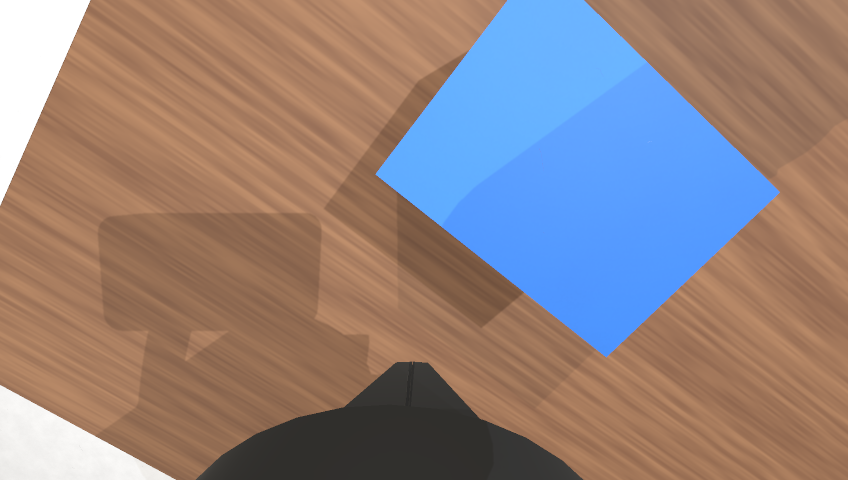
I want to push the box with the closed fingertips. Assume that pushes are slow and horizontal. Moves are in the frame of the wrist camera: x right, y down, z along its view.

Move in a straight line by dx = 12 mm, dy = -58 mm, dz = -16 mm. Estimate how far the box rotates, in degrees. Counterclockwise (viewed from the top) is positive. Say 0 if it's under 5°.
-20
